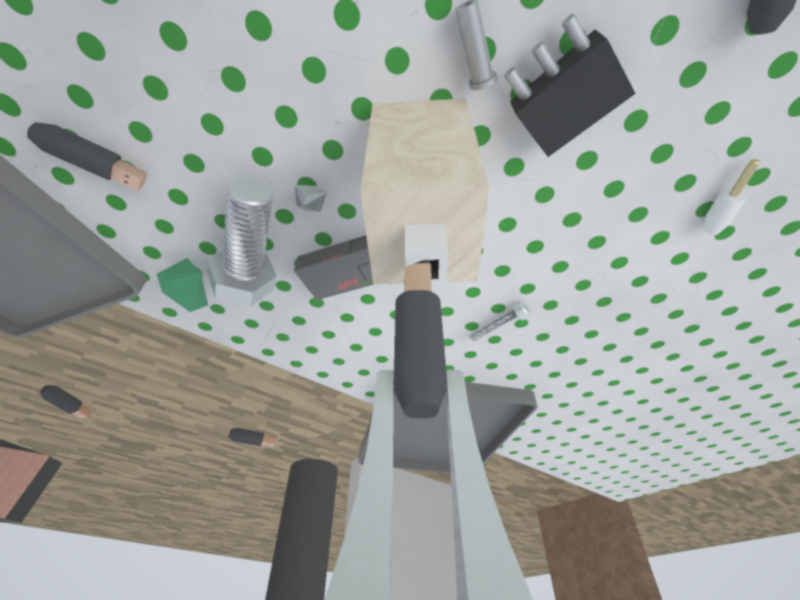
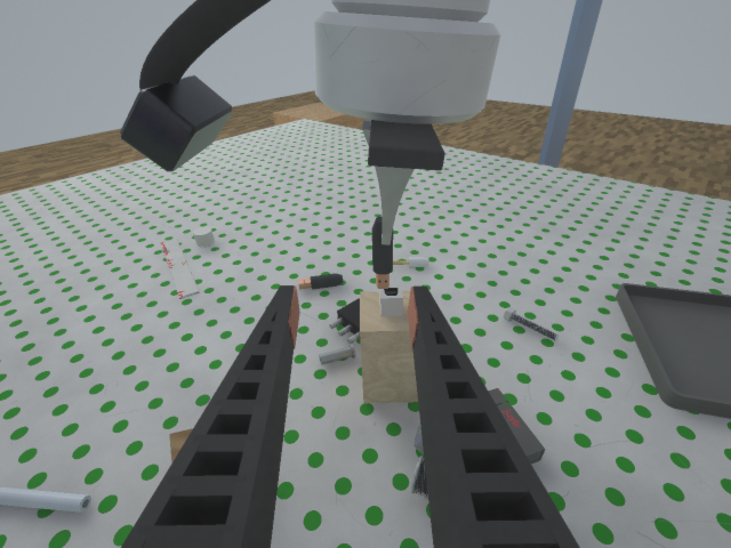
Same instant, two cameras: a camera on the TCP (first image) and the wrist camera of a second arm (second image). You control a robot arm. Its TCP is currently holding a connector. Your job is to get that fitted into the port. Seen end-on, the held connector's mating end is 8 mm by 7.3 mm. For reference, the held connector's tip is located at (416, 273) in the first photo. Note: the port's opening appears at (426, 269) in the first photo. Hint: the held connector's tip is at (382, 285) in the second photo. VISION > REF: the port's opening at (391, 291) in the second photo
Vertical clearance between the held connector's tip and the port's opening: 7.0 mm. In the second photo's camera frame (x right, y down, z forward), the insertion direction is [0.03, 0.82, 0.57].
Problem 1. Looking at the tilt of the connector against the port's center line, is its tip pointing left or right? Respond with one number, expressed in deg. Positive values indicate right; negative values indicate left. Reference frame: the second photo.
0
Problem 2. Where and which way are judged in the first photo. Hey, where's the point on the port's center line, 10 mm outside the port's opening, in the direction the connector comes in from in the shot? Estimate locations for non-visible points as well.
(427, 292)
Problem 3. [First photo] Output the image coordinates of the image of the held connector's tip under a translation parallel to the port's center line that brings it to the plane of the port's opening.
(416, 257)
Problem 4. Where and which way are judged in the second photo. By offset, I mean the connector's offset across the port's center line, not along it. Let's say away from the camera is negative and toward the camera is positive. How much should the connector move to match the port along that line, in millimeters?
-3.3 mm
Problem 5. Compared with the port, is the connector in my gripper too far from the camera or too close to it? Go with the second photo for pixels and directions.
It's too close to the camera.
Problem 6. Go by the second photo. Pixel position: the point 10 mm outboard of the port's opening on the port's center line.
(391, 278)
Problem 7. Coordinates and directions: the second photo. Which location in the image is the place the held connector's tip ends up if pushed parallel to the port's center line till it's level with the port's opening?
(382, 294)
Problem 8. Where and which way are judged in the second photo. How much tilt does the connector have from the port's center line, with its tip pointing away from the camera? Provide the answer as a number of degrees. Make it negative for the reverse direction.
0
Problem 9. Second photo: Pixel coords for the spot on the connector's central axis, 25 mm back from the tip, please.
(382, 249)
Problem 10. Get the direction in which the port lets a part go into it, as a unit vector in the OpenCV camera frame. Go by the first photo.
[0.01, -0.73, 0.69]
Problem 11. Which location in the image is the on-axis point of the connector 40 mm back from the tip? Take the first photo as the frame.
(420, 396)
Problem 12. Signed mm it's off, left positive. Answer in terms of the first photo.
2.9 mm
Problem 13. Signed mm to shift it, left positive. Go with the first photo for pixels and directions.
-2.9 mm
